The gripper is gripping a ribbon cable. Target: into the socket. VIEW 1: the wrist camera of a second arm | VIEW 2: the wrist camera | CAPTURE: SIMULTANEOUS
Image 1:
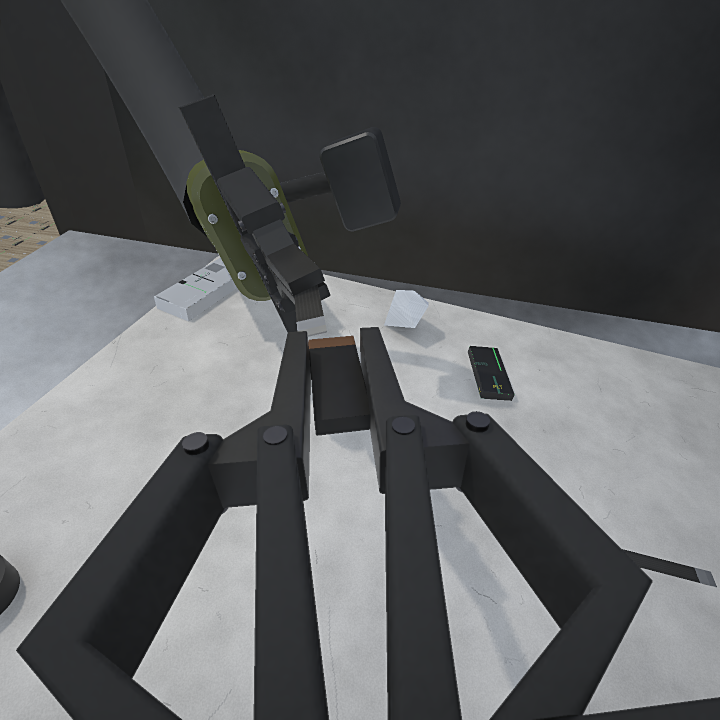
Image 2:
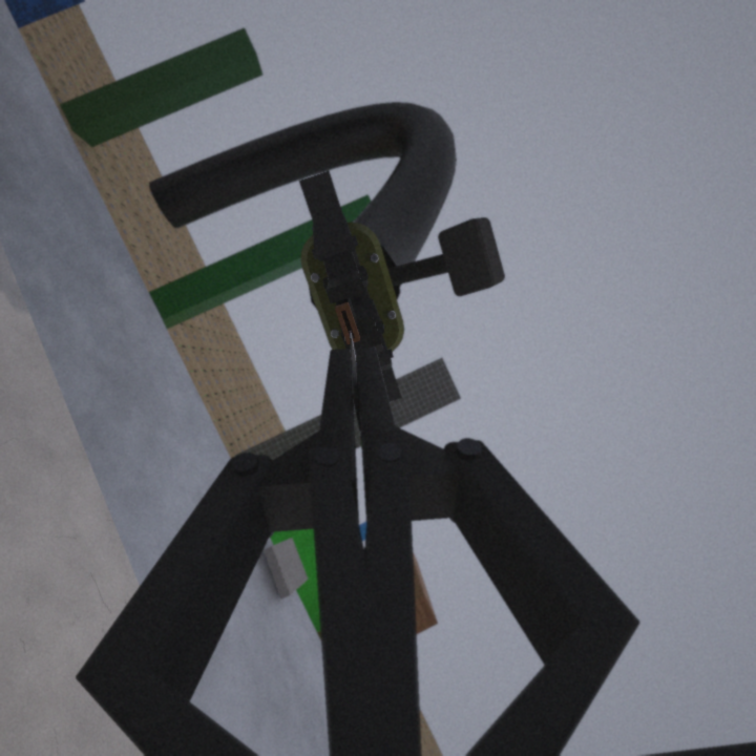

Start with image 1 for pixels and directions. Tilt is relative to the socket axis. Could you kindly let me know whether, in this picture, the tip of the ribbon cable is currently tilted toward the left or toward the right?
The tip is tilted toward the right.
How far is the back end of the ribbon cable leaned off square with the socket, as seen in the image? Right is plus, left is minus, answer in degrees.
-1.6°
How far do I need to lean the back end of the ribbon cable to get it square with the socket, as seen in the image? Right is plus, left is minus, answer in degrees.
1.6°
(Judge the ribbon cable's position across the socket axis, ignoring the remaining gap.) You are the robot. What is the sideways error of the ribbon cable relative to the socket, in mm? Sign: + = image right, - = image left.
-6 mm
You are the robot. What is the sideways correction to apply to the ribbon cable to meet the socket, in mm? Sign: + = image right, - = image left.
+6 mm
